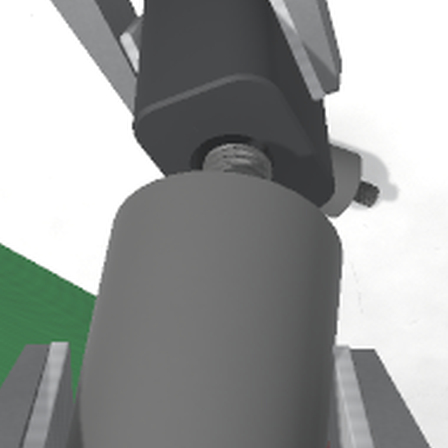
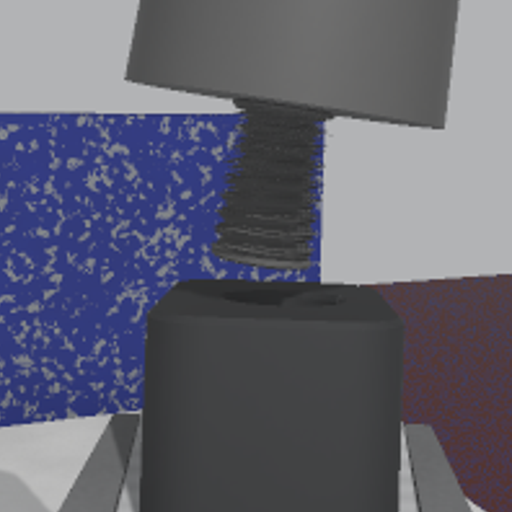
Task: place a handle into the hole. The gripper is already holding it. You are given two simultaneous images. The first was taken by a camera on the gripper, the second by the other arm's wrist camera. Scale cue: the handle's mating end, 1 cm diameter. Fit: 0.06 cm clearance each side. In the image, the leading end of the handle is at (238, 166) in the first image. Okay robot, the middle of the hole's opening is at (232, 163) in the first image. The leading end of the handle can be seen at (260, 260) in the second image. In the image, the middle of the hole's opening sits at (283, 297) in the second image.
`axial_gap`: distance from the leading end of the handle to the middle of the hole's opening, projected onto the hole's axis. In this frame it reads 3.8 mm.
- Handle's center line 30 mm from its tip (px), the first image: (210, 353)
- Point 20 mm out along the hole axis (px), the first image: (234, 276)
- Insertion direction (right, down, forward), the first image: [0.01, -0.70, 0.71]
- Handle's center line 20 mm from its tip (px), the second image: (292, 50)
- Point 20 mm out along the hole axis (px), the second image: (290, 92)
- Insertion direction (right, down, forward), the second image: [-0.03, 1.00, -0.02]
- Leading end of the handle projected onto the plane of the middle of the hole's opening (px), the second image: (259, 300)
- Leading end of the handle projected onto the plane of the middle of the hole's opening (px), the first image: (237, 146)
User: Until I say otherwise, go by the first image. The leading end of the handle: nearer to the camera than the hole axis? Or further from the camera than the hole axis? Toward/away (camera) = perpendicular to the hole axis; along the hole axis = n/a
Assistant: Nearer
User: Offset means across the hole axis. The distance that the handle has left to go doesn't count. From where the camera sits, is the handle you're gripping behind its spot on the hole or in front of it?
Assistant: In front
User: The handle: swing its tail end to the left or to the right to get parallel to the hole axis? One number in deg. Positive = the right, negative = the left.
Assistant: 7.5
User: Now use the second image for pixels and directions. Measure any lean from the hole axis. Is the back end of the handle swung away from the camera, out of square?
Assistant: No
